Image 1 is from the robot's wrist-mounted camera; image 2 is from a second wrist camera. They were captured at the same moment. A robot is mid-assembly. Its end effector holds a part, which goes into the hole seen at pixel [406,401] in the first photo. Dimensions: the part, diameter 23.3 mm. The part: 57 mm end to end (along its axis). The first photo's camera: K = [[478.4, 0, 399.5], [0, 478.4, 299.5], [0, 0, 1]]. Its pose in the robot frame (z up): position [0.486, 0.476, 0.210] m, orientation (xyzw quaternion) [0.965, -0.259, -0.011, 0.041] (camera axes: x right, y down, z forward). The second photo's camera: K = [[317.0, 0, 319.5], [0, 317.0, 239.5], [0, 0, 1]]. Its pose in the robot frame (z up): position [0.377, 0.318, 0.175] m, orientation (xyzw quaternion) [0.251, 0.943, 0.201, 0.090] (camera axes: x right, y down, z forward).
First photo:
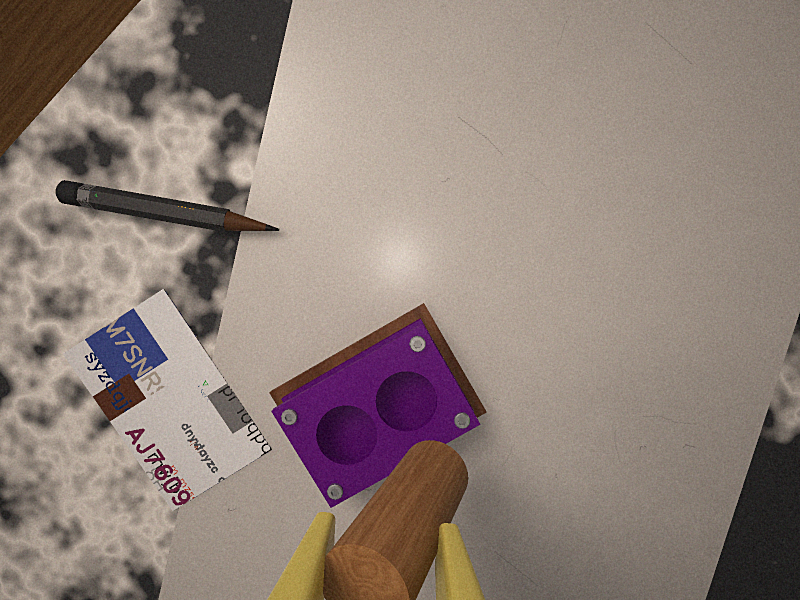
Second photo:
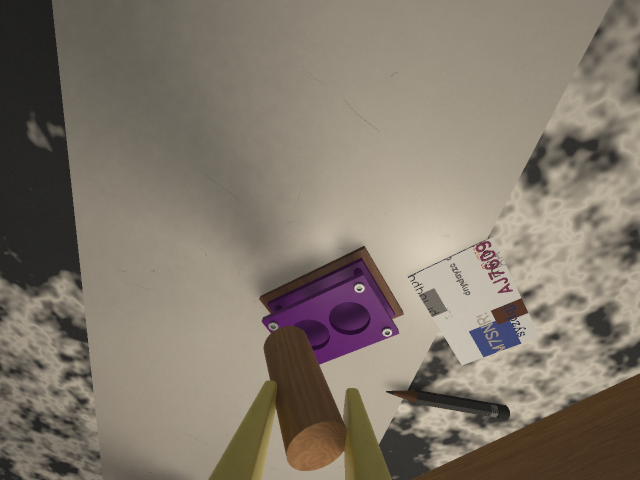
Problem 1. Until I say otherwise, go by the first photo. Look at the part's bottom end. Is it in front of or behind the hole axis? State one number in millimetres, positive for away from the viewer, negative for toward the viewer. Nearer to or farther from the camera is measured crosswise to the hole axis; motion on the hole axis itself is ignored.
+17.9
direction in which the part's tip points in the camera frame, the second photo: [-0.30, -0.34, 0.89]

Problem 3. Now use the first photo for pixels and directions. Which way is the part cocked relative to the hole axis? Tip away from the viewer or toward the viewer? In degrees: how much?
toward, 1.8°

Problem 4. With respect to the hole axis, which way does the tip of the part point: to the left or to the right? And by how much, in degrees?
right, 21.5°

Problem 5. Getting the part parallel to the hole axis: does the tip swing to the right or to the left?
left
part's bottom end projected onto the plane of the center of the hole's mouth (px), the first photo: (430, 442)
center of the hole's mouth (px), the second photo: (310, 335)
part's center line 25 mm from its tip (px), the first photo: (410, 513)
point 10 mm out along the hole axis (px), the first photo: (406, 409)
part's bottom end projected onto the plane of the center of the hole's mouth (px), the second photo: (293, 312)

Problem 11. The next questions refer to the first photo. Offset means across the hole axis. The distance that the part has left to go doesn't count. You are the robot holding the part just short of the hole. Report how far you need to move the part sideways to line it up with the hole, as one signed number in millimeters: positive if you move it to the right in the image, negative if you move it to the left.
-7.5 mm

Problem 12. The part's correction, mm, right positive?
-7.5 mm
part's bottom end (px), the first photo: (435, 472)
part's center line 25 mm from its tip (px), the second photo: (297, 380)
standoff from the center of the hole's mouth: 26.6 mm
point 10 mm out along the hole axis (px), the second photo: (308, 347)
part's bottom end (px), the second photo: (286, 345)
